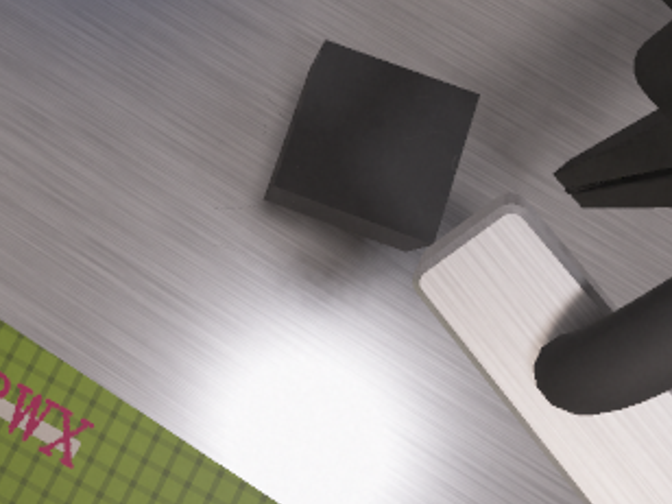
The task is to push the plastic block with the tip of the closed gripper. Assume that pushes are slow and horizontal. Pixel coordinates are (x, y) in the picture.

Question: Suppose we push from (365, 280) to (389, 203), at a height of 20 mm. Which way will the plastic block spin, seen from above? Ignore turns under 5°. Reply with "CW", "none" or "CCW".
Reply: CCW
